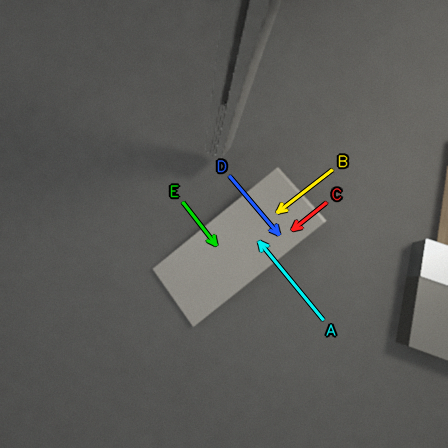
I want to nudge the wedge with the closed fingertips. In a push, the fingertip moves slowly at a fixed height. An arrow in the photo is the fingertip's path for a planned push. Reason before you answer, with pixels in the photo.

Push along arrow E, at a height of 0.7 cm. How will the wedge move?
Center of mass: (251, 234)
Path: (183, 202) to (215, 244)
Looking along the push, its line passes 2.4 cm right of the center of mass.
Pushing on the right turns it counterclockwise.
Answer: It slides, and turns counterclockwise by about 20° (seen from above).
